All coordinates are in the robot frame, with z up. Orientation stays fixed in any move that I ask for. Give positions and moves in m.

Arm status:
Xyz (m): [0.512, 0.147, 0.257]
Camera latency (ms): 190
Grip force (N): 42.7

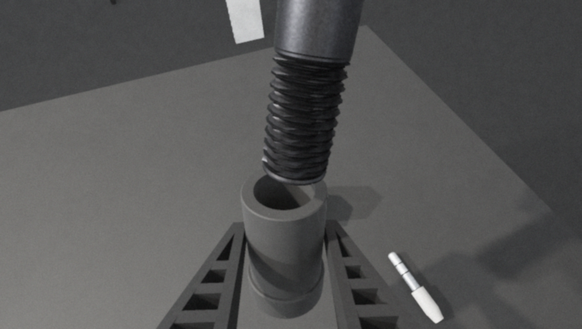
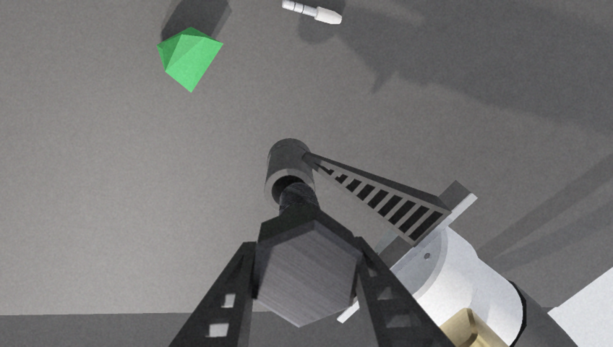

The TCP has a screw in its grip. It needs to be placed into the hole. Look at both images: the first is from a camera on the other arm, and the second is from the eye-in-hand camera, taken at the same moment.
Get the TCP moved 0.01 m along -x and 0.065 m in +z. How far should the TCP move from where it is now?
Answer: [-0.010, 0.000, 0.065]
